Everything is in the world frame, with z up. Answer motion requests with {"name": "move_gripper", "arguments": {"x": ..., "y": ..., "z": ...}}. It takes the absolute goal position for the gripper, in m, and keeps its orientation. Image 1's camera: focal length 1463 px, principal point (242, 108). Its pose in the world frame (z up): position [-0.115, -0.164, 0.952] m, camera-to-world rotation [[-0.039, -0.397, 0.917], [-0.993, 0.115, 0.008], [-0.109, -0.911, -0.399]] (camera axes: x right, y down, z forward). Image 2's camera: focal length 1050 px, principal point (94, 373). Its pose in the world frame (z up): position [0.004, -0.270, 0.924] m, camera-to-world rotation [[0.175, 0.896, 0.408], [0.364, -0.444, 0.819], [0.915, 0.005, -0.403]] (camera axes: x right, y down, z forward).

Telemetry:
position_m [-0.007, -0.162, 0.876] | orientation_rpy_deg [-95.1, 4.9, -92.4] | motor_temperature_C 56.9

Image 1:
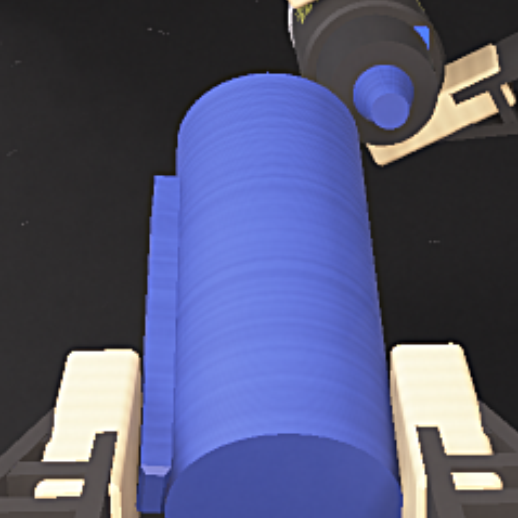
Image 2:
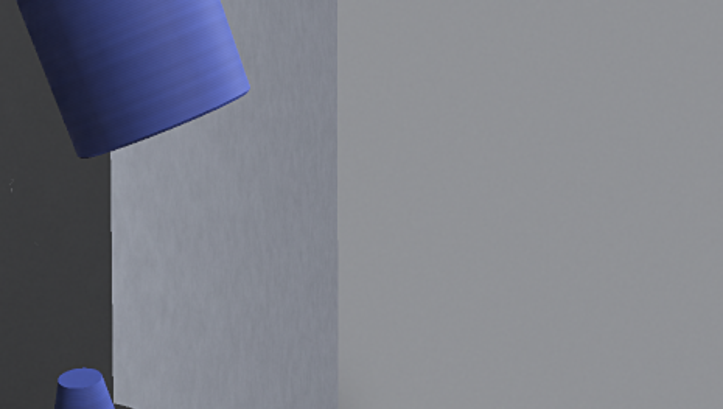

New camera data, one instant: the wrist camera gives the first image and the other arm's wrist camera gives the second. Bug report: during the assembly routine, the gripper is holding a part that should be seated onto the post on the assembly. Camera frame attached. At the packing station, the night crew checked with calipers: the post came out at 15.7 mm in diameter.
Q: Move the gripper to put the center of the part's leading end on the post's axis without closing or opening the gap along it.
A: {"name": "move_gripper", "arguments": {"x": -0.007, "y": -0.178, "z": 0.870}}
